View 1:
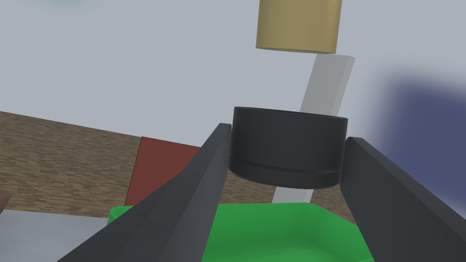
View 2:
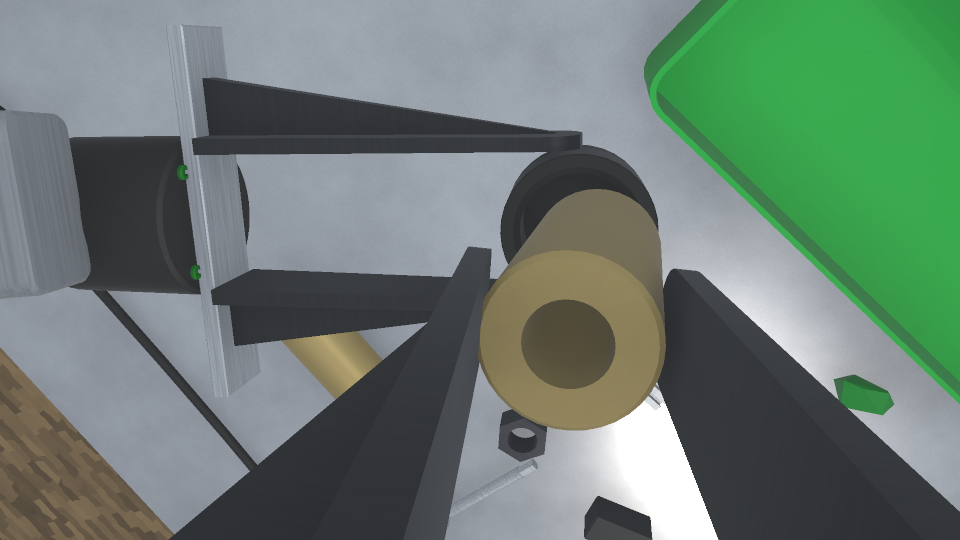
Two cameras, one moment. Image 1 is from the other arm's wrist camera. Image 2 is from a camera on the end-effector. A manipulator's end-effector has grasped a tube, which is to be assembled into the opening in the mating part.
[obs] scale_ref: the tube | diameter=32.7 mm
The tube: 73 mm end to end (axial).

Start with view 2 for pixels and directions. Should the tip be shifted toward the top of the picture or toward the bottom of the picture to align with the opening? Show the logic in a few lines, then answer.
Tip at (596, 251), opening at (578, 232)
Gap along the axis ≈ 25.2 mm
Pushed straight in, it lands at (594, 231)
Its miss has a component of 2.1 px toward the top of the picture
Scale that way ≈ 3.37 px/mm
Offset = 2.1 / 3.37 = 0.6 mm
=> Down
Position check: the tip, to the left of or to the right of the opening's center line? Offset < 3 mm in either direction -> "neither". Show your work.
Tip at (596, 251), opening at (578, 232)
Gap along the axis ≈ 25.2 mm
Pushed straight in, it lands at (594, 231)
Its miss has a component of 15.4 px to the right
Scale that way ≈ 3.47 px/mm
Offset = 15.4 / 3.47 = 4.4 mm
=> Right
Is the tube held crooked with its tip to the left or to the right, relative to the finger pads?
Right
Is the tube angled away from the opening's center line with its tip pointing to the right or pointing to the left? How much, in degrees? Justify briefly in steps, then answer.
Tip at (596, 251)
50 mm back along its center line: (579, 306)
If it were straight, that would be at (604, 311)
The difference has a component of 25.2 px to the left
At about 5.08 px/mm, that's 25.2 / 5.08 = 5.0 mm
Its rear end leans asin(5.0 / 50) = 6° that way, so its tip points to the right
=> Right, 6°
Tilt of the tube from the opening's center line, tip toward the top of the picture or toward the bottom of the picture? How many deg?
Down, 1°
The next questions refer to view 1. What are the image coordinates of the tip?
(295, 50)
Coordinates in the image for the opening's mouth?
(290, 112)
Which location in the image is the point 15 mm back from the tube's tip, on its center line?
(298, 13)
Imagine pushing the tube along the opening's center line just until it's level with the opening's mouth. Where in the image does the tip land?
(288, 111)
